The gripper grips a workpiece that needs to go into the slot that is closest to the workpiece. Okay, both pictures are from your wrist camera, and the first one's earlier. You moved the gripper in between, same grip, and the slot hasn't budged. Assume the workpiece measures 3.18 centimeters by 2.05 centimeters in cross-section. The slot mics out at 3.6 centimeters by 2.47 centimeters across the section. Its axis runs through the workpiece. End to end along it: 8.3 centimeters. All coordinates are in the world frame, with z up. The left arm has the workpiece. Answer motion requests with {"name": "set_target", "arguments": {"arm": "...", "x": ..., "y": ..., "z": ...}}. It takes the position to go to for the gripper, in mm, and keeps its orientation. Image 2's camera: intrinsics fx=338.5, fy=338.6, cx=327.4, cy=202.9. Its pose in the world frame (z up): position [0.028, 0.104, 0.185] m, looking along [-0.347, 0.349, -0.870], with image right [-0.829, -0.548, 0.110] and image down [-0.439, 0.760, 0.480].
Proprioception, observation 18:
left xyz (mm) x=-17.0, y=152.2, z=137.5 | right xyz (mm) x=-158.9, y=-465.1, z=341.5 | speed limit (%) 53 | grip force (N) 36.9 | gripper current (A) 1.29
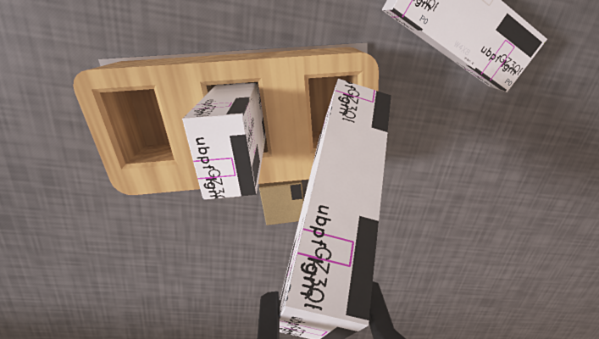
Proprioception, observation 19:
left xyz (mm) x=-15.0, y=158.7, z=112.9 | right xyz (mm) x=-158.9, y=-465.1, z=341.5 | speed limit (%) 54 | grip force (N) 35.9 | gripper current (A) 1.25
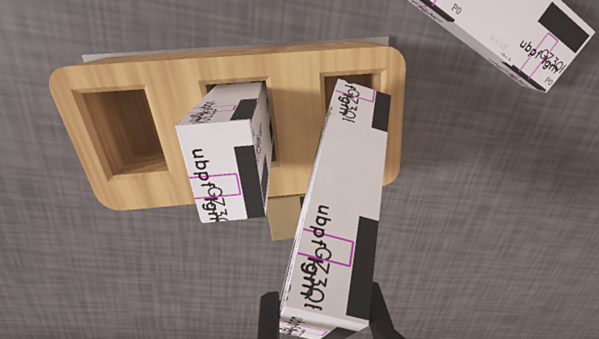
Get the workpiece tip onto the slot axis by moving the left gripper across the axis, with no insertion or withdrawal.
{"name": "set_target", "arguments": {"arm": "left", "x": -19.7, "y": 160.1, "z": 112.9}}
